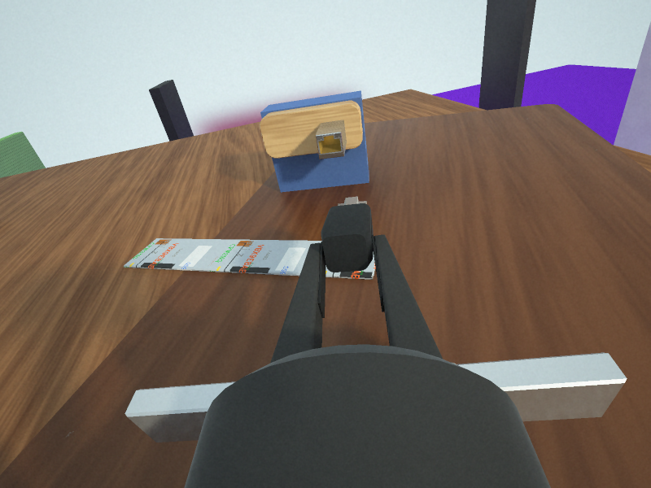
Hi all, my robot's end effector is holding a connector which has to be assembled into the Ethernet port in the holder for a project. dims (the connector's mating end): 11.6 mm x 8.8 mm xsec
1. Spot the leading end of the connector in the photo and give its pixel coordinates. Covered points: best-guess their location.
(353, 209)
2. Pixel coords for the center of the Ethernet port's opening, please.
(329, 146)
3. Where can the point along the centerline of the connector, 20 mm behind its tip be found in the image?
(350, 228)
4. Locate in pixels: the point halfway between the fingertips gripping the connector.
(348, 245)
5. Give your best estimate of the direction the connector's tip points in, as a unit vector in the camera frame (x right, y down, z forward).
[0.13, -0.42, 0.90]
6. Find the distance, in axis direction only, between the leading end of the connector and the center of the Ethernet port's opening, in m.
0.0696
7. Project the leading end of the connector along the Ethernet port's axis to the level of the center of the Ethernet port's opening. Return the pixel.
(357, 153)
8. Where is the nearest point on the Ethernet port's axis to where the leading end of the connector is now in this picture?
(314, 199)
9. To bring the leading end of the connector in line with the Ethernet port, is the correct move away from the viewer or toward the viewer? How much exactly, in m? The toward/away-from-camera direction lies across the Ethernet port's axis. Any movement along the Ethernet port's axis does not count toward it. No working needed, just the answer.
0.0012 m toward
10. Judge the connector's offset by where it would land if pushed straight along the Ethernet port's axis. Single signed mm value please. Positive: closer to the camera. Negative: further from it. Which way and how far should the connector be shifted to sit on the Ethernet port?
1.2
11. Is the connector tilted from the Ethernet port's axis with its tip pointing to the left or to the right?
right
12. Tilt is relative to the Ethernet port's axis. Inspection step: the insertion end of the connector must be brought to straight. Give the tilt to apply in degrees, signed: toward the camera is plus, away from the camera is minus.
8°
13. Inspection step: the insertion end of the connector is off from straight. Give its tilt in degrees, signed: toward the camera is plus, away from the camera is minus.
-8°
